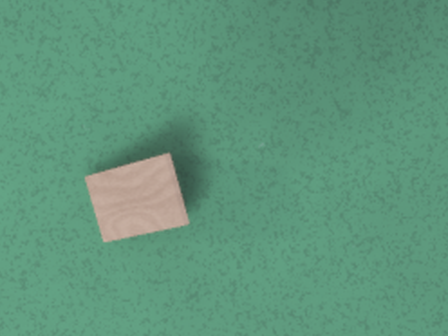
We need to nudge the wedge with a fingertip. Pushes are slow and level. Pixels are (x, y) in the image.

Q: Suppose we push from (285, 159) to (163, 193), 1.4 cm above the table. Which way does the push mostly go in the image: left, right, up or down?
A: left

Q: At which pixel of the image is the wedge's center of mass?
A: (146, 195)

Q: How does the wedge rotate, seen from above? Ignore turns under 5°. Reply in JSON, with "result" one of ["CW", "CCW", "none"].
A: {"result": "none"}
